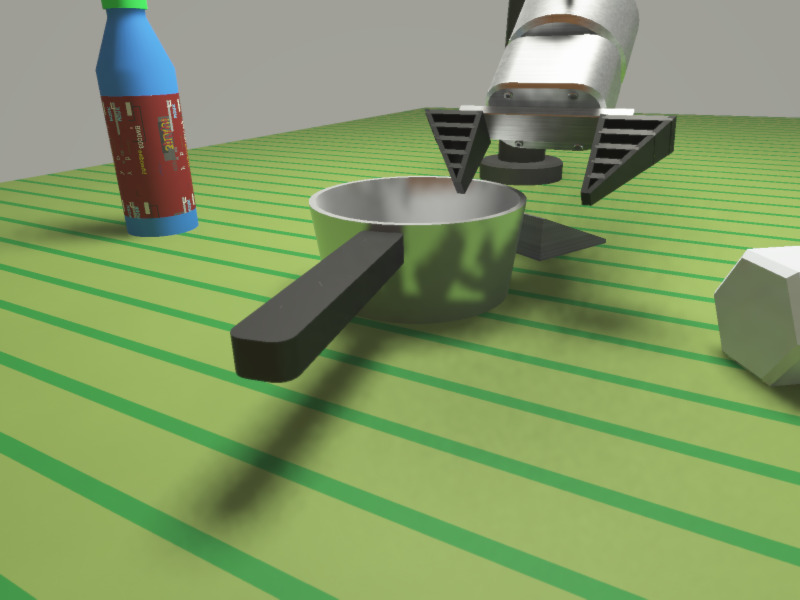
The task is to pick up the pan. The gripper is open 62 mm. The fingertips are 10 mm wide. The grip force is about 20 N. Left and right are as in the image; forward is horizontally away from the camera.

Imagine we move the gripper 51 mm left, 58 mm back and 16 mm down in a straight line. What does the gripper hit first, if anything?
The pan
